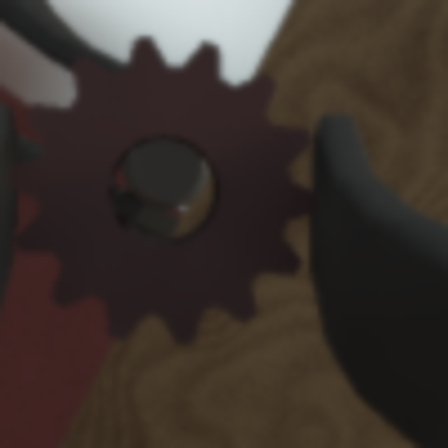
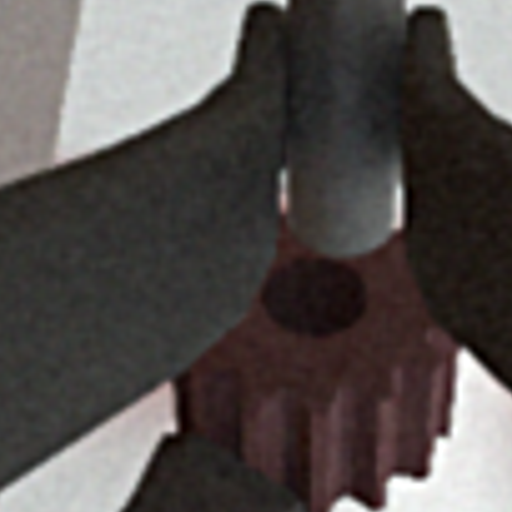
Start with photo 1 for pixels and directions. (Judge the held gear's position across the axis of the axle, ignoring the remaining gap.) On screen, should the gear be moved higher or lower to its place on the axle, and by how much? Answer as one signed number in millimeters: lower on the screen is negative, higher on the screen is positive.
+2.2 mm

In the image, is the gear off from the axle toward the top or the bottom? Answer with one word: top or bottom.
bottom
